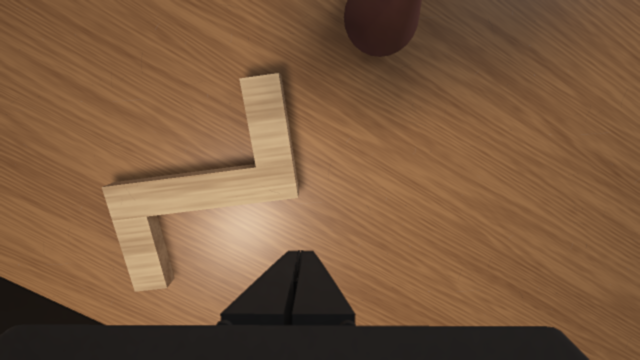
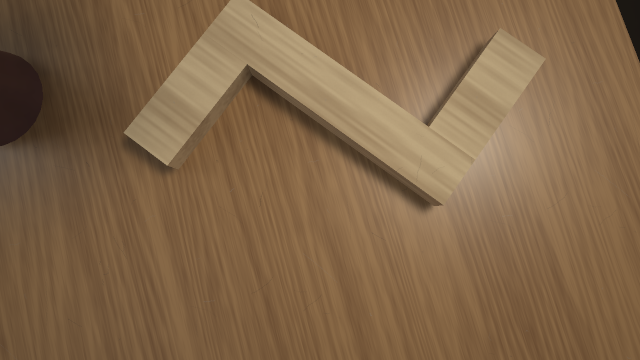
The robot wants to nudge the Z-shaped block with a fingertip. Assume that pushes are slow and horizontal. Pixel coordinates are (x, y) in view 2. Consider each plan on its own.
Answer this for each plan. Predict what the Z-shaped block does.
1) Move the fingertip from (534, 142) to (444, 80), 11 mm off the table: It slides, and turns counterclockwise by about 10° (seen from above).
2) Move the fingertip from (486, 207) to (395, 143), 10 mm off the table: It slides along with almost no turn.
